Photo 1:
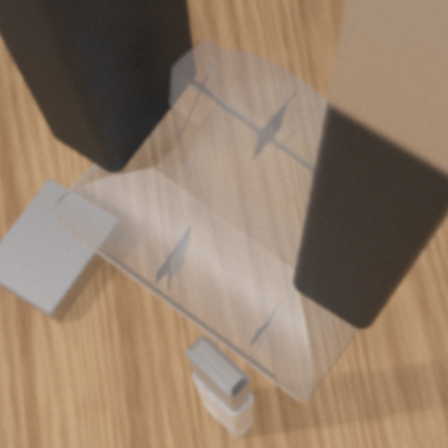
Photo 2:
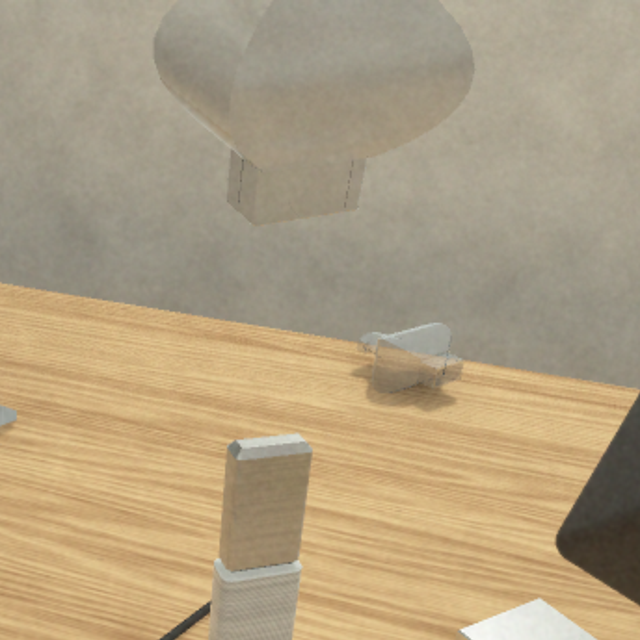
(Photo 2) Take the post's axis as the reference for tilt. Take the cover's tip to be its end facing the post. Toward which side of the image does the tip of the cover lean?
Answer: Left
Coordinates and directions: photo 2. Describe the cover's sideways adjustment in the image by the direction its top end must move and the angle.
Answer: Left, 2°
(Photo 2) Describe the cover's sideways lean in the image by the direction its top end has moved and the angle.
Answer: Right, 2°
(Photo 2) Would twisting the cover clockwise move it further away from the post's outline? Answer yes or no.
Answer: No
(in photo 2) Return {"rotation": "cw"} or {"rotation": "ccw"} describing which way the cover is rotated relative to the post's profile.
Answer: {"rotation": "ccw"}
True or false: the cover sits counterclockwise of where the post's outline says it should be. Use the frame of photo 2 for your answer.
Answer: True.
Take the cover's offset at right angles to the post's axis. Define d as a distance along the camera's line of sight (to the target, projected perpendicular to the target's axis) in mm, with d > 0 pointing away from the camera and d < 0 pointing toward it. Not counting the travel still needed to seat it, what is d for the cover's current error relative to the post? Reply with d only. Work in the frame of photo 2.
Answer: -3
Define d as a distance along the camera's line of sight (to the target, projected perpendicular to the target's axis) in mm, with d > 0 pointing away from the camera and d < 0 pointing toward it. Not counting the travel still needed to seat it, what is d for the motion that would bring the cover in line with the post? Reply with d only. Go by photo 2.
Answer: 3
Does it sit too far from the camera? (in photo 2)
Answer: No.
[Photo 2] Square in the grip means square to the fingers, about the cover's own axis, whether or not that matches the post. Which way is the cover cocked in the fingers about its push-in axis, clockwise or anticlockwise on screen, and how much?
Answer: clockwise, 2°
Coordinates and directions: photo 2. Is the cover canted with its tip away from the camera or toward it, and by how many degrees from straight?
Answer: Tip away from the camera, 11°
